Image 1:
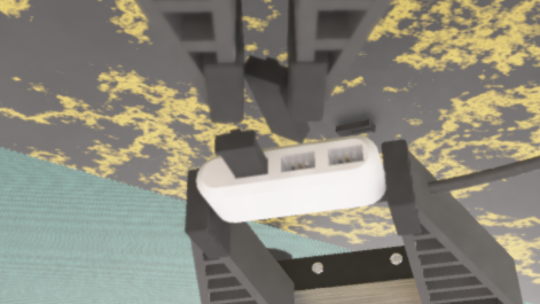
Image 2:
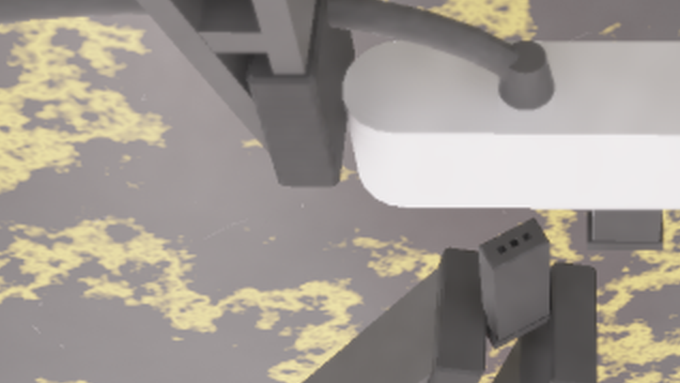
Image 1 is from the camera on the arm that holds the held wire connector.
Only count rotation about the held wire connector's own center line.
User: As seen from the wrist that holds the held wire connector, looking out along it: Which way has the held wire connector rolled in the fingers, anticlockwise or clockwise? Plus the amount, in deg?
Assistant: 31 degrees clockwise
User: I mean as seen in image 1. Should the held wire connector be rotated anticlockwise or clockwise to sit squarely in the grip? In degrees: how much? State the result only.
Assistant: 31 degrees anticlockwise
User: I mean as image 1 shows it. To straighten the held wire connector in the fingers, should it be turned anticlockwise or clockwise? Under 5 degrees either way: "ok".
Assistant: Anticlockwise
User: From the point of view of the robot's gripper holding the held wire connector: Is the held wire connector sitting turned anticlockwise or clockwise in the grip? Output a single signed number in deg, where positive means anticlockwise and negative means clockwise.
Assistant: -31
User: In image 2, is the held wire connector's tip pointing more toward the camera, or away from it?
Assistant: Toward
